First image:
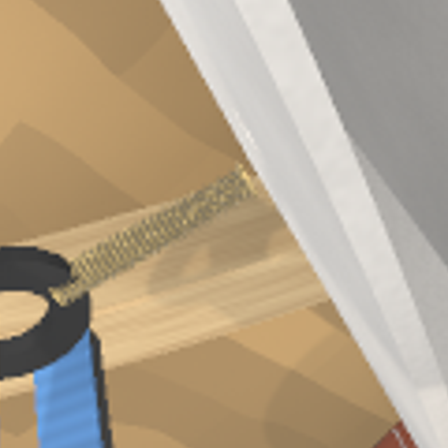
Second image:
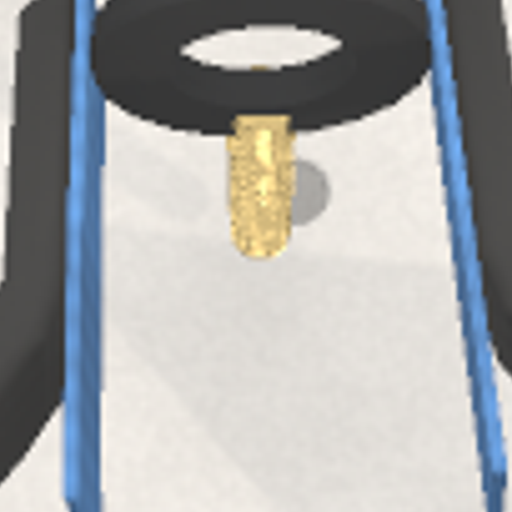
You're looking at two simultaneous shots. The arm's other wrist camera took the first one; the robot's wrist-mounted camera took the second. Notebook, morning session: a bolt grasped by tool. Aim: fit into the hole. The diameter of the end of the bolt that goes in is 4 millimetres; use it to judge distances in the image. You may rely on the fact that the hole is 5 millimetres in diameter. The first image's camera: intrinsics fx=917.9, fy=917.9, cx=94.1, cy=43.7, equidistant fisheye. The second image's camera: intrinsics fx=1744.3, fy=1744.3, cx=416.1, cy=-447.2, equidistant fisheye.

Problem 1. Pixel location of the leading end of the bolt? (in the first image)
(249, 179)
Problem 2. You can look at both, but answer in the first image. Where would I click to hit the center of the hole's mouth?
(245, 129)
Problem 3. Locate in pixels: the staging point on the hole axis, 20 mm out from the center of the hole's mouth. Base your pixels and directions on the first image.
(71, 228)
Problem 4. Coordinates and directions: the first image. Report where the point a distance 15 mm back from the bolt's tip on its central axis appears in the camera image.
(115, 255)
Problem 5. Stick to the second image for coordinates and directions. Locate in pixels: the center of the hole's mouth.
(291, 189)
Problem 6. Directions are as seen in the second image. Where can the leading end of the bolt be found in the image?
(260, 233)
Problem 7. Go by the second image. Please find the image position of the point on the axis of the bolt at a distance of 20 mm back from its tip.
(260, 111)
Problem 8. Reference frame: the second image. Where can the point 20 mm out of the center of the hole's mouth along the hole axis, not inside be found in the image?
(292, 58)
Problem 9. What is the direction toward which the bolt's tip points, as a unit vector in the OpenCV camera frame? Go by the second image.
[-0.08, 0.68, 0.73]
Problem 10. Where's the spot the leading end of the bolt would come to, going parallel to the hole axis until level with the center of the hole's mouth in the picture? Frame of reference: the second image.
(260, 244)
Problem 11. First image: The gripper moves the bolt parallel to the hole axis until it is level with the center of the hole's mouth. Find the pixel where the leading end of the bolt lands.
(268, 168)
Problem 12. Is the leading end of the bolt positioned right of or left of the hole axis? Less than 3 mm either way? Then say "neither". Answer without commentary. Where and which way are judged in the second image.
neither
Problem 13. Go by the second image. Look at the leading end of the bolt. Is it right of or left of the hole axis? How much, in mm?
2.1 mm left
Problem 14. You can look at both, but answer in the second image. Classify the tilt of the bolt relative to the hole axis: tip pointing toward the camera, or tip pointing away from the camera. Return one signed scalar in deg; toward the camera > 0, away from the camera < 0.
-1
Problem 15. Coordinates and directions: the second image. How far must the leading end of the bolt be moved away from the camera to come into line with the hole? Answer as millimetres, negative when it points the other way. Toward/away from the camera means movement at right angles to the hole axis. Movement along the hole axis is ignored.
+4.1
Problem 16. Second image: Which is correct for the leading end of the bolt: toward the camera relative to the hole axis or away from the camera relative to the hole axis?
Toward
